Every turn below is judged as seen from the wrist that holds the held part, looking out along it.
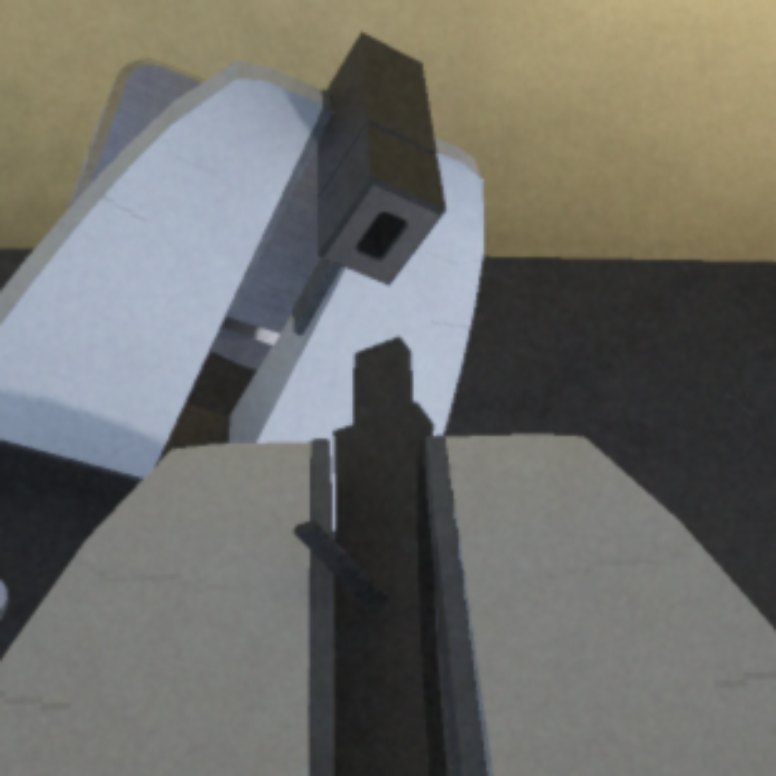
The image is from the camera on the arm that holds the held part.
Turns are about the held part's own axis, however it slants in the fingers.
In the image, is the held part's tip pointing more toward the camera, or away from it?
Away
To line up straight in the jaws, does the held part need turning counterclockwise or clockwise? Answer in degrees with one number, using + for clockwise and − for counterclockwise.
28.0
